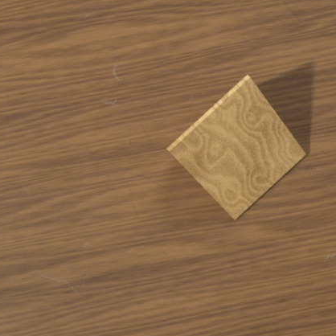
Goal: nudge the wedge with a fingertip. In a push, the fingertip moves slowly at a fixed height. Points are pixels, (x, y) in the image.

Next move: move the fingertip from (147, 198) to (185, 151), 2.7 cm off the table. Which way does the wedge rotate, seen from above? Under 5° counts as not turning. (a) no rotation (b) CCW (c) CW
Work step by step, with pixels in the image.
In the image, it goes mostly up.
The center of mass is at (231, 142).
The push's line passes left of the center of mass.
Pushing up, left of the center of mass, turns it clockwise.
Answer: c
